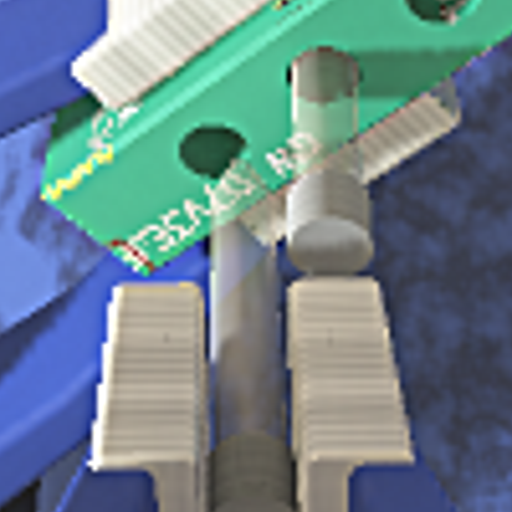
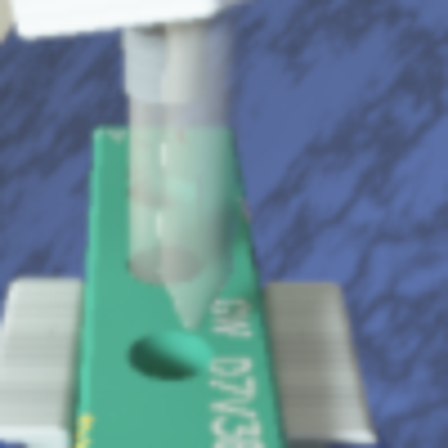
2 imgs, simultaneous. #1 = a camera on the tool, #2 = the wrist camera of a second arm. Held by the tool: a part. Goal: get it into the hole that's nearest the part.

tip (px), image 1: (241, 163)
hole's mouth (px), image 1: (213, 151)
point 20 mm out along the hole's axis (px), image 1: (208, 256)
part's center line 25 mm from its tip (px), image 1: (246, 299)
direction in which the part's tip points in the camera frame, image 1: [0.02, -0.56, 0.83]
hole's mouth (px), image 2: (170, 355)
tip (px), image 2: (193, 324)
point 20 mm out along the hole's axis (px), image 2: (170, 193)
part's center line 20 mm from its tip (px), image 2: (199, 160)
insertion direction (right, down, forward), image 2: [0.01, 0.95, 0.33]
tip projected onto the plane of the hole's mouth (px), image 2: (192, 341)
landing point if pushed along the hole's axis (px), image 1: (241, 152)
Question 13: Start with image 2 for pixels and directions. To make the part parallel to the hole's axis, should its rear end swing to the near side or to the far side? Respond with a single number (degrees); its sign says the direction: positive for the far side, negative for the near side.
-2
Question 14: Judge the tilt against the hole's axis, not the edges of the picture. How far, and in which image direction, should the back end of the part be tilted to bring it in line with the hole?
2° to the left
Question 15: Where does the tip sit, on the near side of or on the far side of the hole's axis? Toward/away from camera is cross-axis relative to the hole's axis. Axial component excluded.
far side
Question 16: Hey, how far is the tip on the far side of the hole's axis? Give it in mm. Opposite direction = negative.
2.8
